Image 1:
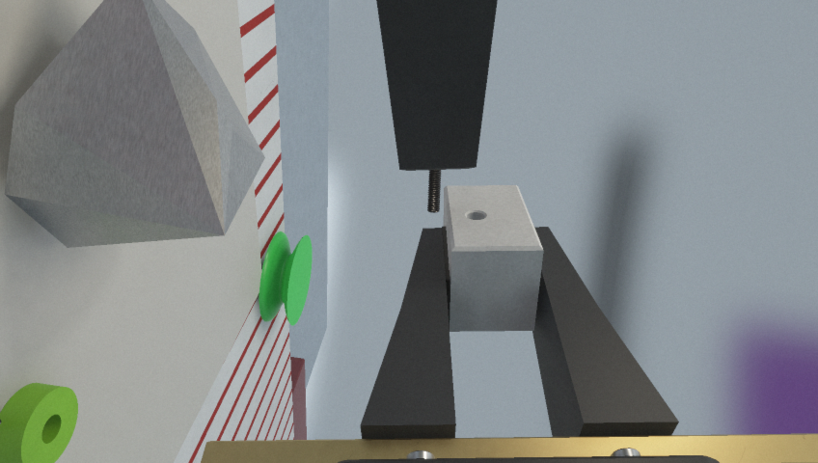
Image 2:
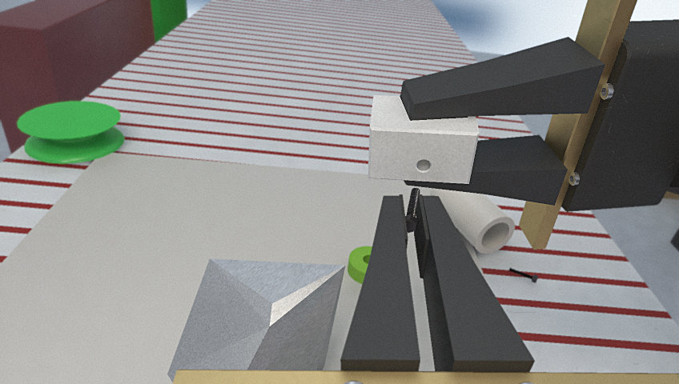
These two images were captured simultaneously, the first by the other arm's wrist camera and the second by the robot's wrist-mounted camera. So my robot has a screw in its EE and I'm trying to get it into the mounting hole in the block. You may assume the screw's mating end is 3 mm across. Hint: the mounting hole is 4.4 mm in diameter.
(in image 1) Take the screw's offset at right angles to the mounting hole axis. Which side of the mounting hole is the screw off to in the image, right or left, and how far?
Left, 10.1 mm
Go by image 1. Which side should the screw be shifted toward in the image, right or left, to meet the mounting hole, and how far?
Right, 10.1 mm
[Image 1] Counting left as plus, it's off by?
10.1 mm
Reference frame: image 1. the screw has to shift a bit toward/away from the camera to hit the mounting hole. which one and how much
toward, 0.8 mm
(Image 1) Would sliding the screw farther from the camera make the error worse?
Yes
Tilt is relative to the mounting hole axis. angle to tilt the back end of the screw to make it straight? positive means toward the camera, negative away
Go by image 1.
+7°
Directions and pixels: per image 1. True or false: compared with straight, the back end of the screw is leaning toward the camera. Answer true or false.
false
